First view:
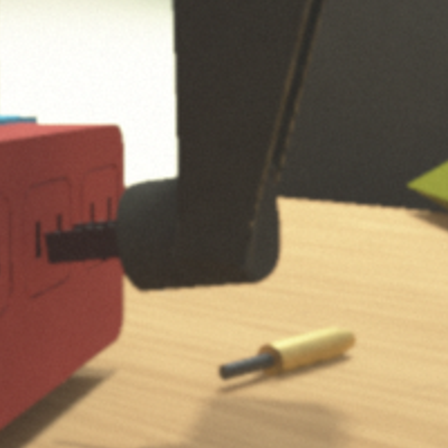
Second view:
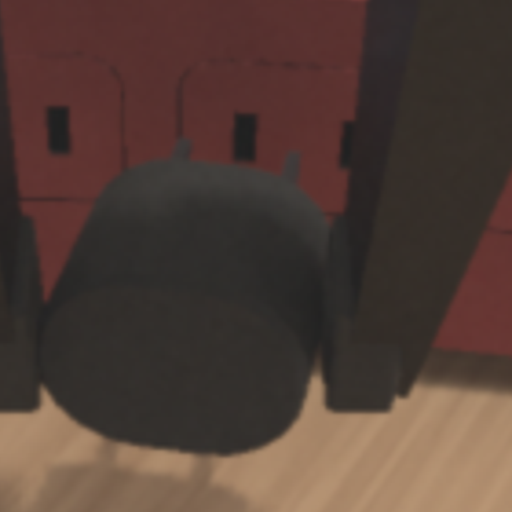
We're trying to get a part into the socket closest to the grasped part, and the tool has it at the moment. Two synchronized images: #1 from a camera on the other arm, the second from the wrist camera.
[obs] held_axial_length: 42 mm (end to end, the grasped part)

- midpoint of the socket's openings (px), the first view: (49, 235)
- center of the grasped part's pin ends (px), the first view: (61, 243)
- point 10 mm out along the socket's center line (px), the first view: (94, 238)
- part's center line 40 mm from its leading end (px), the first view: (252, 224)
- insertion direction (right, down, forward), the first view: [-0.94, -0.05, 0.34]
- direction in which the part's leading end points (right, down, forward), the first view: [-0.88, 0.08, 0.47]
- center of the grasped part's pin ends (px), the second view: (238, 165)
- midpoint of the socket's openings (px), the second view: (298, 141)
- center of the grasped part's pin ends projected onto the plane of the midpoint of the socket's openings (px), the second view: (241, 140)
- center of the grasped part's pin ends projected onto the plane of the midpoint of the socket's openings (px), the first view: (37, 242)

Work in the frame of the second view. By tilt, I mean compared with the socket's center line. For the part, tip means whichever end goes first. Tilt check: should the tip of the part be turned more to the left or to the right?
left

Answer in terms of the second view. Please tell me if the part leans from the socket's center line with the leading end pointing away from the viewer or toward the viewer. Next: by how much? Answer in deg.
away, 9°

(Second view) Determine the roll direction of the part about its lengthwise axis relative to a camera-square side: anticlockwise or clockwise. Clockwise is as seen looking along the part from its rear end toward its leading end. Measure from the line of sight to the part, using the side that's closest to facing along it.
anticlockwise

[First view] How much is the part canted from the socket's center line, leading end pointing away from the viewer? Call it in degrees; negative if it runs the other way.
8

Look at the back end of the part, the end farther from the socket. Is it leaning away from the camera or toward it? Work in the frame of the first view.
Toward it
